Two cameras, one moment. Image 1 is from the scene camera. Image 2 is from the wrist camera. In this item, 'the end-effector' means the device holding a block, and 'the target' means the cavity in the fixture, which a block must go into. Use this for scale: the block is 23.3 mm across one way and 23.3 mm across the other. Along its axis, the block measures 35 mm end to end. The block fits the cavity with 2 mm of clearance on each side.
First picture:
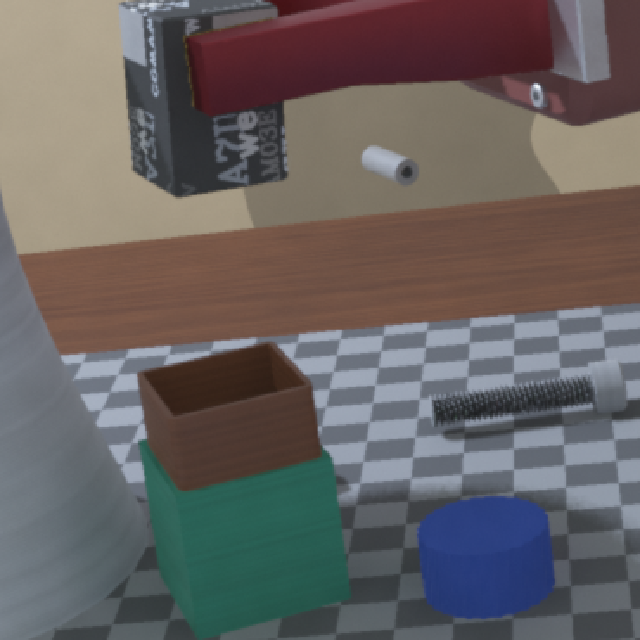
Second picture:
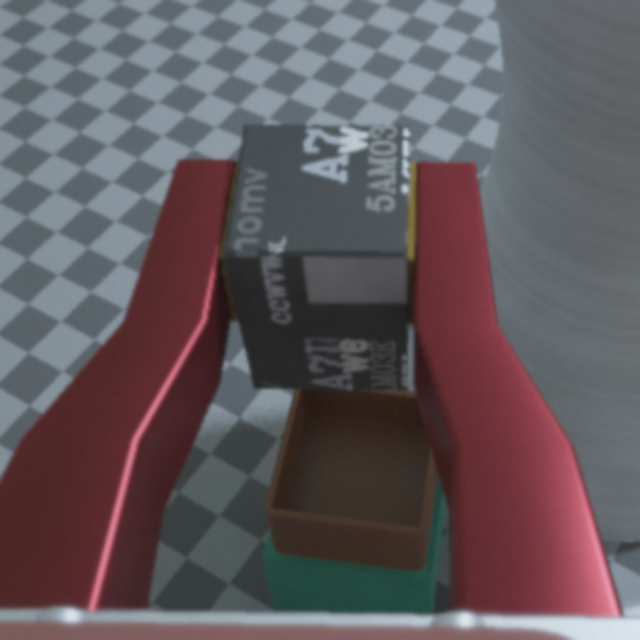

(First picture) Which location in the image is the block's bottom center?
(209, 177)
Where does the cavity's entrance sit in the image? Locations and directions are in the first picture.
(223, 378)
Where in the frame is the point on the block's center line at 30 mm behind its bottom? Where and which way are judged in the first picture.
(198, 26)
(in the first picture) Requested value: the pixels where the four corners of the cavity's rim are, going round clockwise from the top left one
(141, 372), (268, 343), (307, 384), (173, 416)
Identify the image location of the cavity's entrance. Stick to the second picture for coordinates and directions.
(357, 451)
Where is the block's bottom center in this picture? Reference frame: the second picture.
(335, 327)
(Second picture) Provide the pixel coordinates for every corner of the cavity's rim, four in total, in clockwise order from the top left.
(301, 384), (437, 399), (419, 527), (270, 508)
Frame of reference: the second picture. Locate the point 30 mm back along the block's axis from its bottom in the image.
(323, 206)
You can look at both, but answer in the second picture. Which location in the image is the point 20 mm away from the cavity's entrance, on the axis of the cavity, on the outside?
(353, 392)
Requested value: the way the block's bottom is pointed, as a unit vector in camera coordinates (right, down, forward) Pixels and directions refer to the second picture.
[0.00, 0.64, 0.77]
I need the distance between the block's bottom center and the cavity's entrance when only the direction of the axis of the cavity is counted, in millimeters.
42.5 mm
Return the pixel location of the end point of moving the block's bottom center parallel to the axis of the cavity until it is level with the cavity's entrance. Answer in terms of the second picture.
(347, 464)
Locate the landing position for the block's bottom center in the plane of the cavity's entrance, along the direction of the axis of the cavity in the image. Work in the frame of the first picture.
(239, 377)
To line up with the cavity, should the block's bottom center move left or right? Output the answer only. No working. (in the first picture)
left
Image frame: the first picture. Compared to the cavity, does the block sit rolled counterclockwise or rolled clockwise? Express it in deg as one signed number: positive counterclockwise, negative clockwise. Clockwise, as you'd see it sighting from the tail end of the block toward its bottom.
7
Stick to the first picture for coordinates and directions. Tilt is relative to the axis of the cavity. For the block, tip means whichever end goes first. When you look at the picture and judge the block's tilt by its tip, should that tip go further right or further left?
The tip should go further right.
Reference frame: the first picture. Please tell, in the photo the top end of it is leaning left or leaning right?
right
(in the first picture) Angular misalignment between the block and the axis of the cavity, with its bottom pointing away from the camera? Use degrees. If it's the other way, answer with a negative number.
-1
